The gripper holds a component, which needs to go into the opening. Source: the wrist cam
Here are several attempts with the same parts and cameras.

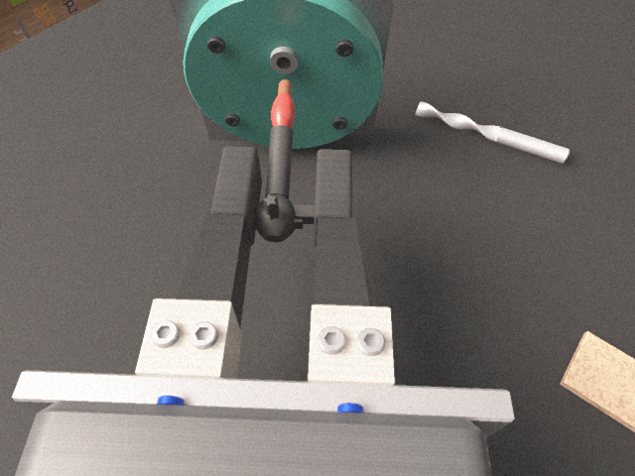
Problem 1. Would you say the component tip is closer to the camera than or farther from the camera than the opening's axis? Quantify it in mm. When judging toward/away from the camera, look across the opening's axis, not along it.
closer, 1.2 mm
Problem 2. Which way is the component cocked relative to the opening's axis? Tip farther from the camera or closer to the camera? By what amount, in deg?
closer, 9°
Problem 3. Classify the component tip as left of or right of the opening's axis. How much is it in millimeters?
right, 1.2 mm
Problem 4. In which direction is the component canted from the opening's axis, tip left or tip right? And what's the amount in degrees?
left, 1°
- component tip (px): [285, 83]
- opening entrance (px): [283, 63]
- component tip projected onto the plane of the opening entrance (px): [287, 60]

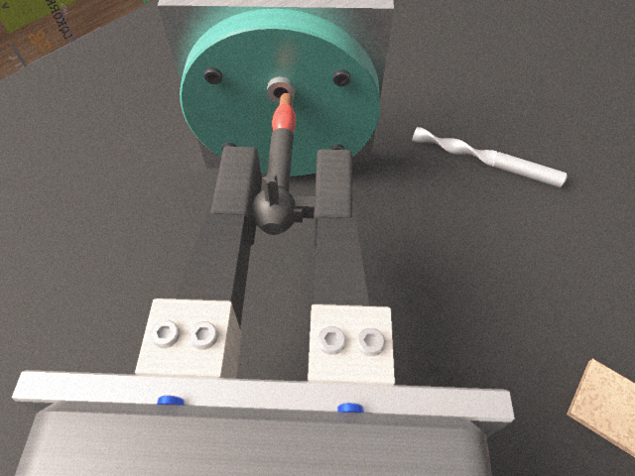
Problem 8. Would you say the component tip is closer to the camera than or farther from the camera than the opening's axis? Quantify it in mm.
farther, 0.6 mm
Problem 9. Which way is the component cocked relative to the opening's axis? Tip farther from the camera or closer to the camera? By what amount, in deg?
farther, 2°
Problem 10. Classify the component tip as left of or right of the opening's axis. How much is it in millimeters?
right, 2.0 mm
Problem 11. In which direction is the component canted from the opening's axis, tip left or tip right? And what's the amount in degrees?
right, 1°
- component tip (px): [286, 97]
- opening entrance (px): [280, 93]
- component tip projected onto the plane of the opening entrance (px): [287, 95]

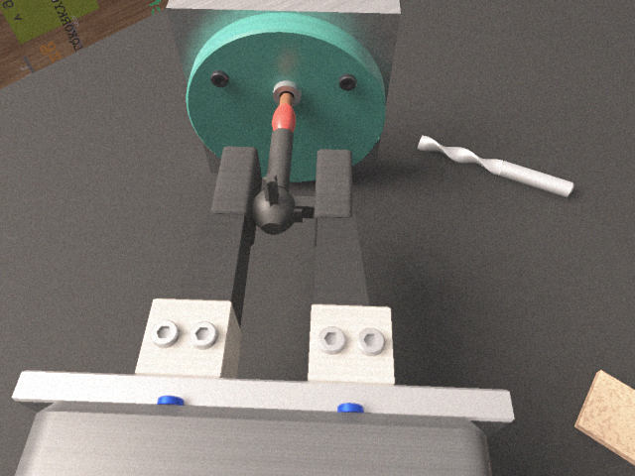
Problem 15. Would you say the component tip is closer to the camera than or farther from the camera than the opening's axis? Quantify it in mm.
0.0 mm
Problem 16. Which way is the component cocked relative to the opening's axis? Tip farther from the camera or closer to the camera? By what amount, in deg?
0°
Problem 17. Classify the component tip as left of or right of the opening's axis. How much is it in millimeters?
0.0 mm
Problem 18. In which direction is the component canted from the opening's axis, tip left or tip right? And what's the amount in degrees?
0°
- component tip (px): [286, 97]
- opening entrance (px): [286, 97]
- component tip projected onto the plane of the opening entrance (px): [286, 97]

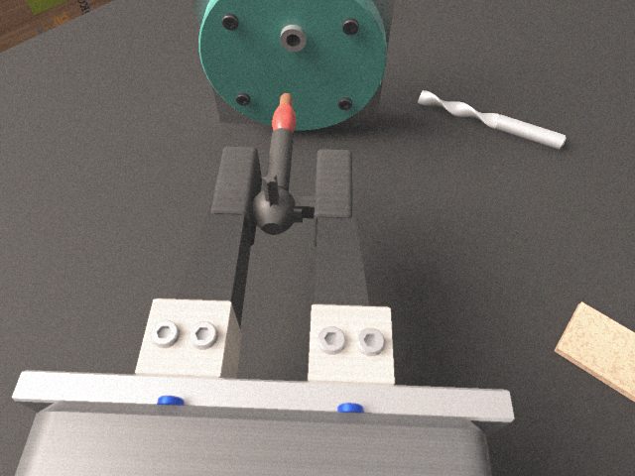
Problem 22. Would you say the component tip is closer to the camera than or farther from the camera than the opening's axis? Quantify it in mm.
farther, 3.4 mm
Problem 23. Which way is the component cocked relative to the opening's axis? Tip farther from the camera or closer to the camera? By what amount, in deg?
farther, 2°
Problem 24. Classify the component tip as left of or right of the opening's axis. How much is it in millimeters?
right, 0.5 mm
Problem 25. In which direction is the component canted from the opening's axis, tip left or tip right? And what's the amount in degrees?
left, 1°
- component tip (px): [286, 97]
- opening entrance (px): [293, 40]
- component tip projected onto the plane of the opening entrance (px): [293, 49]

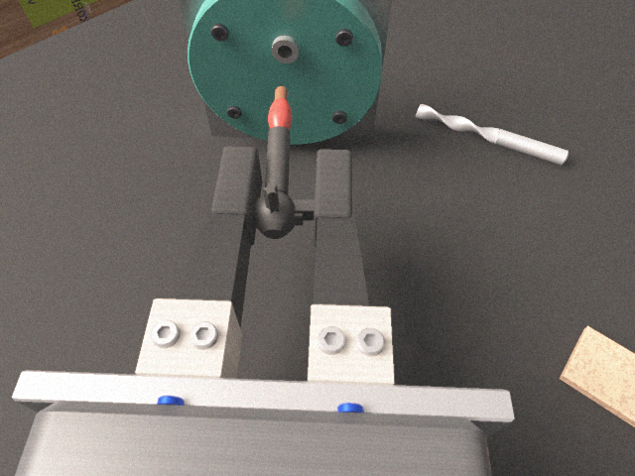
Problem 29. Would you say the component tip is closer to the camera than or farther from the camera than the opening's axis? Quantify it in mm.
farther, 2.5 mm
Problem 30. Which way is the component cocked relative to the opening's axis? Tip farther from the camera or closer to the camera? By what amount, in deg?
closer, 6°
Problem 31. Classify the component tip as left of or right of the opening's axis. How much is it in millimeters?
right, 0.9 mm
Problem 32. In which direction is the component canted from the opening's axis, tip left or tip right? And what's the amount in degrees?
left, 5°
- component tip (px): [281, 90]
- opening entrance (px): [284, 51]
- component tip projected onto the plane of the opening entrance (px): [286, 58]

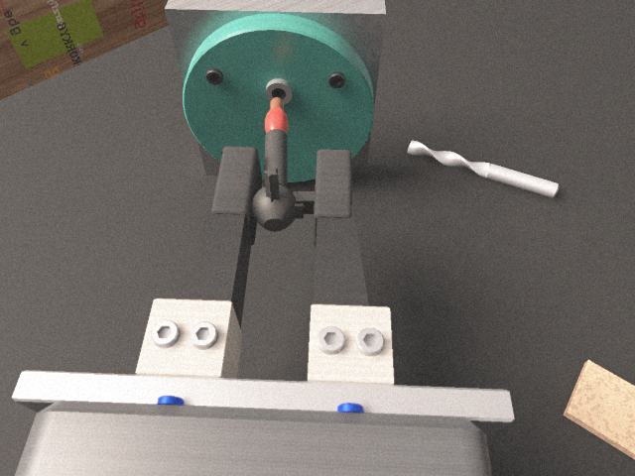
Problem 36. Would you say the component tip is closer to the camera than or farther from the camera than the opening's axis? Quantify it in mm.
closer, 1.8 mm
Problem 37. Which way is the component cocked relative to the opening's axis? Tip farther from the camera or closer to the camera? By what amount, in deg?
farther, 1°
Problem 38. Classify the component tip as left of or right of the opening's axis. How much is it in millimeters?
left, 0.3 mm
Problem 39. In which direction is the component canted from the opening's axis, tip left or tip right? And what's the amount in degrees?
left, 4°
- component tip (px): [276, 101]
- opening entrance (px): [278, 94]
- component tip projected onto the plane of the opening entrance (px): [278, 89]

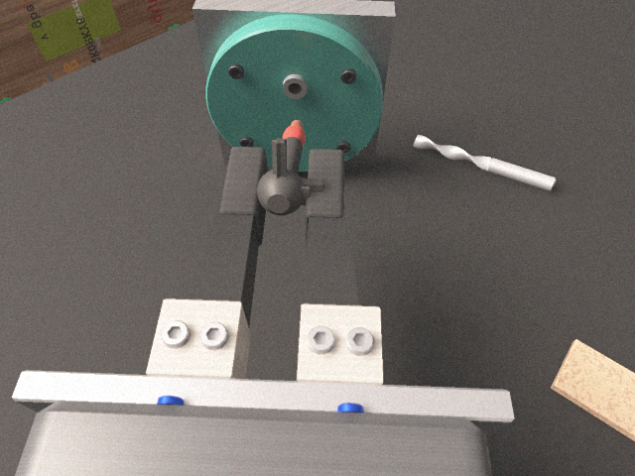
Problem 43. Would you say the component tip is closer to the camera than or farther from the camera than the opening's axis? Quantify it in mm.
closer, 0.8 mm
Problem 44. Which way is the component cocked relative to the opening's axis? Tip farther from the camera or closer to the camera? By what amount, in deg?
farther, 18°
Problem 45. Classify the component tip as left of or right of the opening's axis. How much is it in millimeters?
right, 2.6 mm
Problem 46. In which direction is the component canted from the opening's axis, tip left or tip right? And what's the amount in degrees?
right, 3°
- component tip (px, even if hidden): [297, 124]
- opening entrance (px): [294, 88]
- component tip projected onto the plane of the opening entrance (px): [302, 88]
